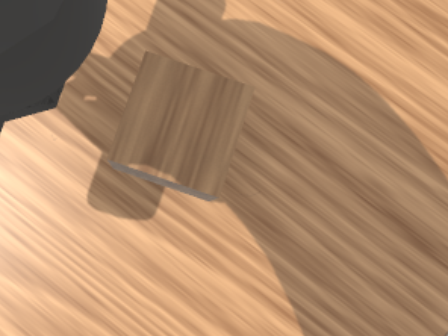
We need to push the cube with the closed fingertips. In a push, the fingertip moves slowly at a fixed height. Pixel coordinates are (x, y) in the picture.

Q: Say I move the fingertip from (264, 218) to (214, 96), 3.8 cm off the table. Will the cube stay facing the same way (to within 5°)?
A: No
